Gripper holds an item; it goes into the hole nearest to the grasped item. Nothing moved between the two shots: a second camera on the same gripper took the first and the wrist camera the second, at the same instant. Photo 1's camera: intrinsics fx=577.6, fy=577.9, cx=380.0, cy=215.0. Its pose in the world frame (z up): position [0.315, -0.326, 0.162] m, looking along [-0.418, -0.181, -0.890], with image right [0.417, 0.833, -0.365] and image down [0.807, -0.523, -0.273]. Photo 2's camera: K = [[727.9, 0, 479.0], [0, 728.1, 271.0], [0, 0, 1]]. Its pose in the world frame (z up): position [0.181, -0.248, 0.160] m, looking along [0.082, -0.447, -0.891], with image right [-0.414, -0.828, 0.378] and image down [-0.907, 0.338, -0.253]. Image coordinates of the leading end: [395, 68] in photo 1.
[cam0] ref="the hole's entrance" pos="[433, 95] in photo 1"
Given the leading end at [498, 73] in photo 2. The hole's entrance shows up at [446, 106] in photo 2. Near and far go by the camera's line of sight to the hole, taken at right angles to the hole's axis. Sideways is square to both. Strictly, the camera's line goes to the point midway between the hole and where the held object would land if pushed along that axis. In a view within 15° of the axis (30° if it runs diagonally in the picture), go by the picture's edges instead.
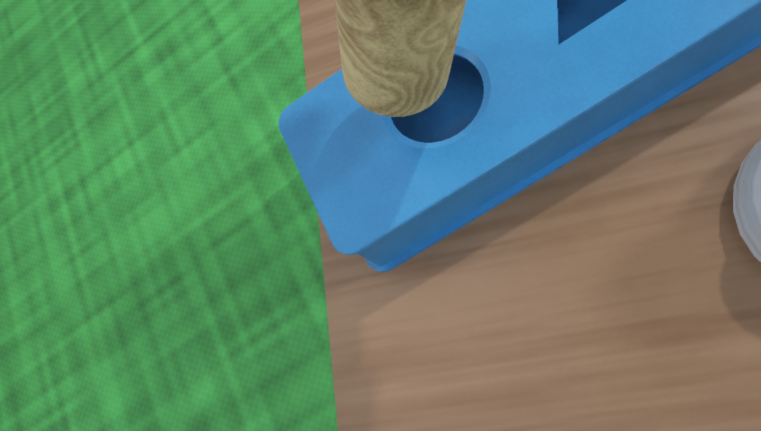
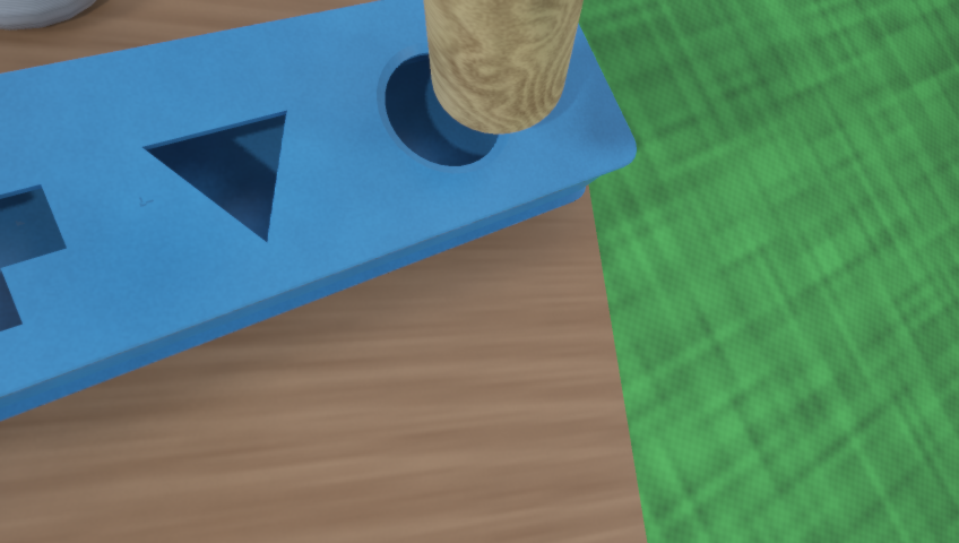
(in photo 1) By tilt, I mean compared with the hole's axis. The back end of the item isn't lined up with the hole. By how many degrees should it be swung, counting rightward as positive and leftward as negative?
-18.9°
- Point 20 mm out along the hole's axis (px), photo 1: [410, 57]
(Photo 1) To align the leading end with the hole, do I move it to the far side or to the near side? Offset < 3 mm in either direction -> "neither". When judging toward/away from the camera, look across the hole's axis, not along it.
neither
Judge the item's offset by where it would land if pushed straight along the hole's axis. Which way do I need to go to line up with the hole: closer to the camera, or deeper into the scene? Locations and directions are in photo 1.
Closer to the camera.
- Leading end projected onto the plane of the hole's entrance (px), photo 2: [468, 110]
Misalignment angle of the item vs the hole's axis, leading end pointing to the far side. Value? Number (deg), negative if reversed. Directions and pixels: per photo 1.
11.0
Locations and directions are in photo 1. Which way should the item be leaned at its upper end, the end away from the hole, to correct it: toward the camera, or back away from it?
Back away from it
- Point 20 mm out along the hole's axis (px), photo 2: [481, 59]
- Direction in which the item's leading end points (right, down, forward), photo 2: [-0.01, 0.28, 0.96]
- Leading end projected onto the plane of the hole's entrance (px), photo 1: [416, 98]
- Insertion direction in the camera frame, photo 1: [0.36, 0.27, 0.89]
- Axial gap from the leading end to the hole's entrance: 17 mm
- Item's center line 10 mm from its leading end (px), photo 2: [500, 44]
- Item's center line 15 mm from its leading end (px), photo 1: [397, 33]
